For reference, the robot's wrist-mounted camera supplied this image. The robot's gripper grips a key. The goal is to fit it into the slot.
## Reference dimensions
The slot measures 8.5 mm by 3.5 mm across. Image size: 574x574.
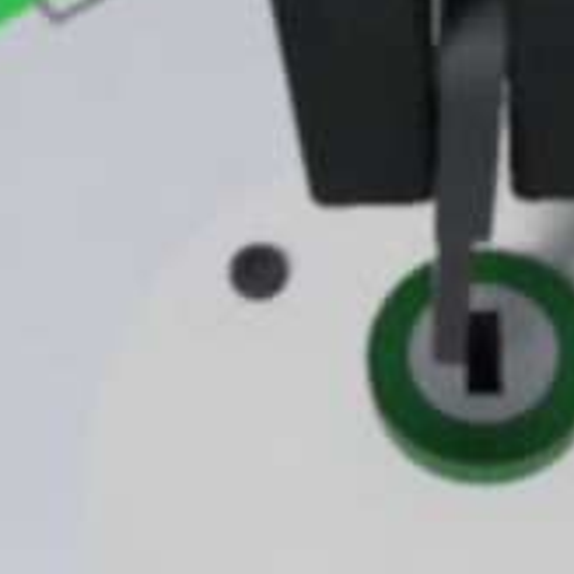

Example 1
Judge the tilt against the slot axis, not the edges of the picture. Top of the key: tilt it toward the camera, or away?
Toward
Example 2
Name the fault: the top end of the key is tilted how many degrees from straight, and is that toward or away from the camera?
5 degrees away from the camera
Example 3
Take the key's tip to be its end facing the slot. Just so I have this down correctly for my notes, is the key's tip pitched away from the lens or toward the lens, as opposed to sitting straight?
Toward
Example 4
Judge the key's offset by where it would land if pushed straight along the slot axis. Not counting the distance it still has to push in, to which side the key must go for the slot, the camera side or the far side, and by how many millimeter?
To the far side, 3.6 mm.
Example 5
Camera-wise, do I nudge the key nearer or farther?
farther
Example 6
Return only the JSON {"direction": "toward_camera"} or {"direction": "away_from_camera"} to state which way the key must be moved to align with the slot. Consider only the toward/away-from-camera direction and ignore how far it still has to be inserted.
{"direction": "away_from_camera"}
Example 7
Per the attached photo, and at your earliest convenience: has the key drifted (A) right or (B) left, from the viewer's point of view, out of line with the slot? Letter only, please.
B
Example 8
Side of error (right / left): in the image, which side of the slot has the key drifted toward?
Left
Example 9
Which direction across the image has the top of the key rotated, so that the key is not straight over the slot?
Right
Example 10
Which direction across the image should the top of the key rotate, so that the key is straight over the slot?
Left
